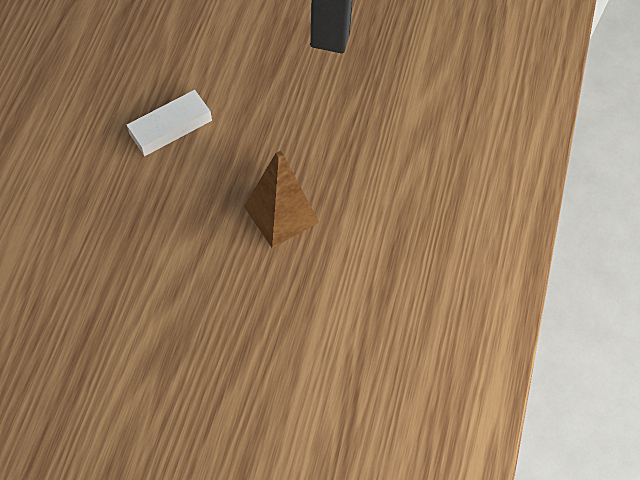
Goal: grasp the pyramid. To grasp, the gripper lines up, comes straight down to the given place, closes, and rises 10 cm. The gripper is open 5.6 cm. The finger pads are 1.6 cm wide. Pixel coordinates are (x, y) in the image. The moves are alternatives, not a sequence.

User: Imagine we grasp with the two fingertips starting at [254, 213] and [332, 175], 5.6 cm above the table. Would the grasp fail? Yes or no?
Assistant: Yes

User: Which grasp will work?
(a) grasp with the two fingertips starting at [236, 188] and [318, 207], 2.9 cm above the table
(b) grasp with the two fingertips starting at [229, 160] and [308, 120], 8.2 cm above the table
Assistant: (a)

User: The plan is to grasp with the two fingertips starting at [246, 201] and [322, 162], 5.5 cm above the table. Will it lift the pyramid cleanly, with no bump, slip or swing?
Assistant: Yes.

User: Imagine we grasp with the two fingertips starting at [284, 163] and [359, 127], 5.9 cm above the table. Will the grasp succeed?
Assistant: No

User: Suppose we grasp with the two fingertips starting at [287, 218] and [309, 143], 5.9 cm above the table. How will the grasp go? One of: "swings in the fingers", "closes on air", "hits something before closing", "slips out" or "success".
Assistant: slips out

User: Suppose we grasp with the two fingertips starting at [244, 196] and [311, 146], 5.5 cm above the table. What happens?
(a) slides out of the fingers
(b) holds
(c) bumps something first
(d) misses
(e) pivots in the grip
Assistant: b
